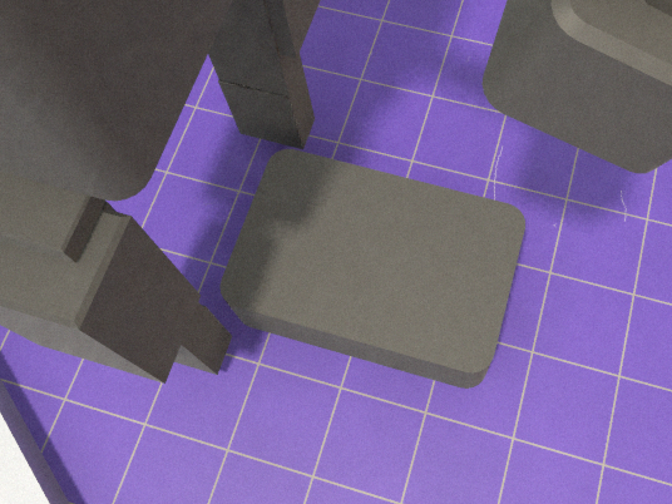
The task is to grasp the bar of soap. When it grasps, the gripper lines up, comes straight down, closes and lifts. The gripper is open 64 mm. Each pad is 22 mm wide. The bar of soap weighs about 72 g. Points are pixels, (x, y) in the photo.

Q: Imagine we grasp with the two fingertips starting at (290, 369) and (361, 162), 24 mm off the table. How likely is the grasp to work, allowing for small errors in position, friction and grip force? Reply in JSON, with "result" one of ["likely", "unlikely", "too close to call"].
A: {"result": "too close to call"}
